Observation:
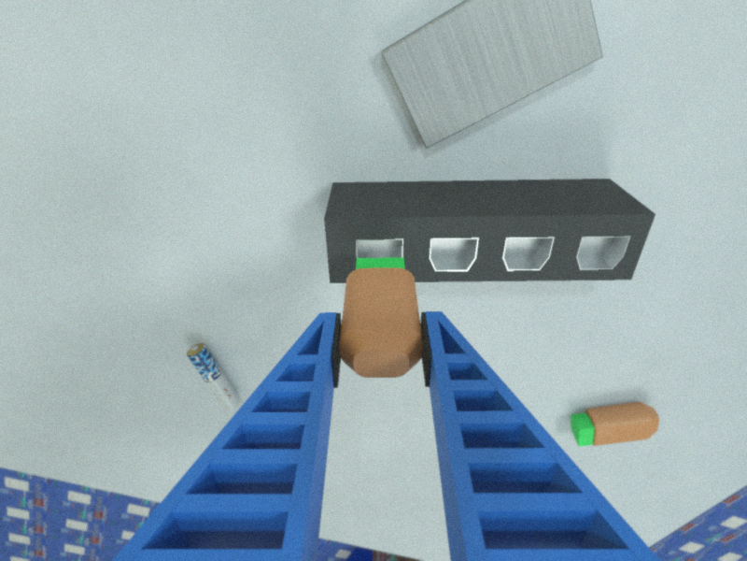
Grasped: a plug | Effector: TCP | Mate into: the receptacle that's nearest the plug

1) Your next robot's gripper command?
It's lined up and straight, so guide it straight in.
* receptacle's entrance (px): (379, 255)
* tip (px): (380, 273)
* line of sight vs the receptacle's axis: 30°
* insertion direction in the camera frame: [0.01, -0.55, 0.84]
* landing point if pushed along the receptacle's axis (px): (380, 255)
